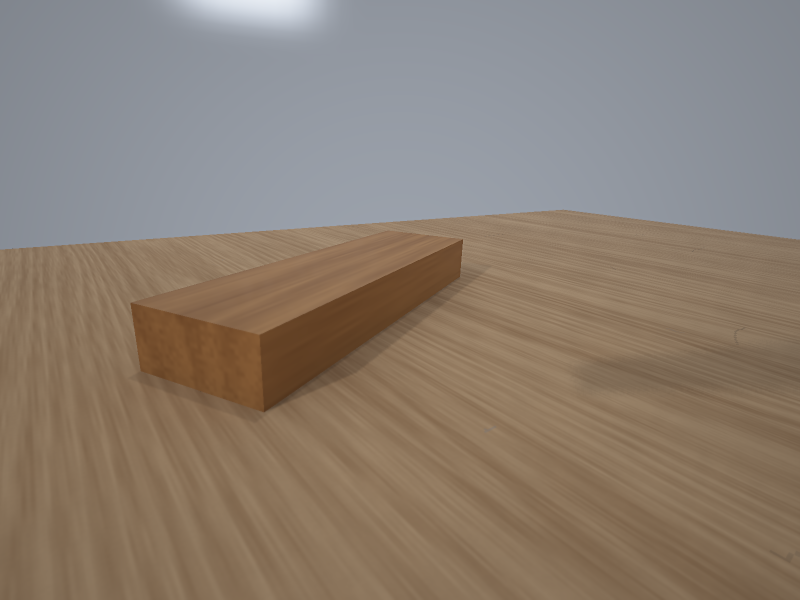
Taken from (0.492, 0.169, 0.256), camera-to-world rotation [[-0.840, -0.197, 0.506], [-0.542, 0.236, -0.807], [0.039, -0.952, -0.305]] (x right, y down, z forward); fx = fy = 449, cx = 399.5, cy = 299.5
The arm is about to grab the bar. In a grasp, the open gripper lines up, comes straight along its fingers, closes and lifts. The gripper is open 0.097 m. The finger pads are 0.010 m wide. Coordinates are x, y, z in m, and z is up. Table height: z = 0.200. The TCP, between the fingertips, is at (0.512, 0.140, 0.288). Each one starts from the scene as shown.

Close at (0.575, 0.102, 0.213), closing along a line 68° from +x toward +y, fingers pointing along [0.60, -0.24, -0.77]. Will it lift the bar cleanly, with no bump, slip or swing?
No.

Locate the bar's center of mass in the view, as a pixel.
(350, 285)

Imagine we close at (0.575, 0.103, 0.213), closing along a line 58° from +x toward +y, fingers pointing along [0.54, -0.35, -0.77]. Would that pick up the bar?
No

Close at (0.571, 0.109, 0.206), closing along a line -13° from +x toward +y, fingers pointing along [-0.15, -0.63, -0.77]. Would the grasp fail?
Yes.

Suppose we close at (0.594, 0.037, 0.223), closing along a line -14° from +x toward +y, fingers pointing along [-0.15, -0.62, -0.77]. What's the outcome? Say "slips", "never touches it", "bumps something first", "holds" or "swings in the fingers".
never touches it

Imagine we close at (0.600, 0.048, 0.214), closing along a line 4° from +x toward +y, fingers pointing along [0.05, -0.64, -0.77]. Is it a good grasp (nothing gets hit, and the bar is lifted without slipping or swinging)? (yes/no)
yes
